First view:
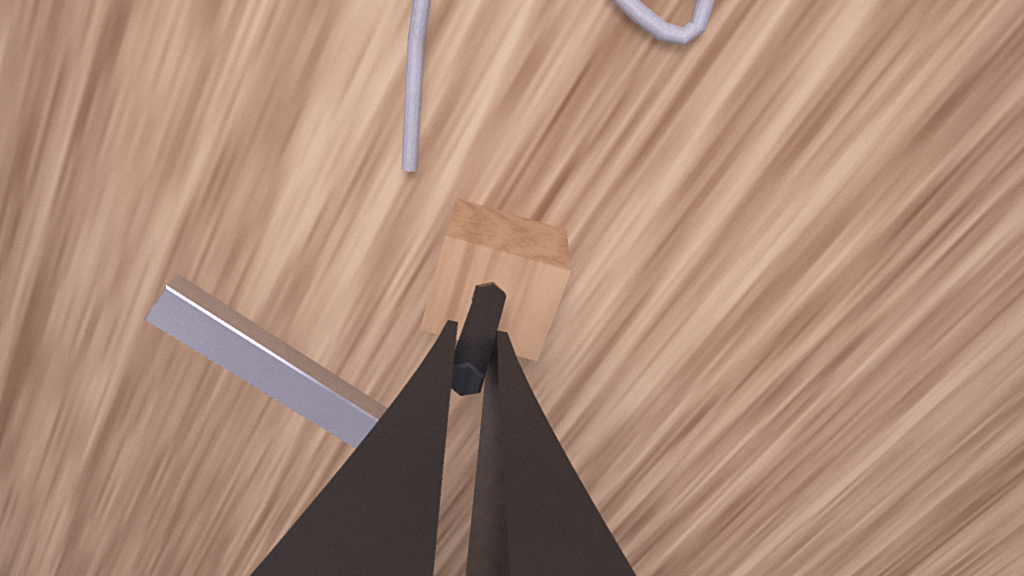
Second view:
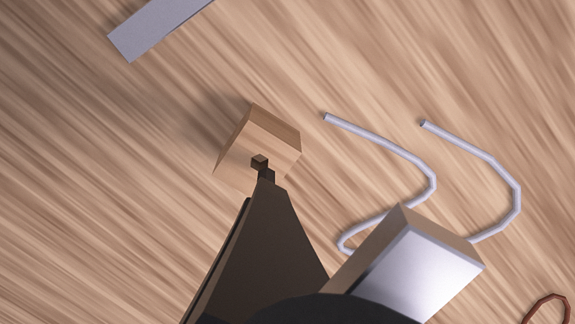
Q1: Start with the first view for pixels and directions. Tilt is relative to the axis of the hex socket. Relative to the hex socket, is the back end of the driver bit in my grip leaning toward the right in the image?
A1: No
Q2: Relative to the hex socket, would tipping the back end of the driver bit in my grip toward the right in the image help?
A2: Yes
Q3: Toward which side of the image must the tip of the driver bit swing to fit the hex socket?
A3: Left
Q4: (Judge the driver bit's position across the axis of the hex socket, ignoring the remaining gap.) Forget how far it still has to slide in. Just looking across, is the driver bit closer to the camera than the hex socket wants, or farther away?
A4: closer
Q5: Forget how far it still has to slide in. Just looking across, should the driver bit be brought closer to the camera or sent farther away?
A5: farther away
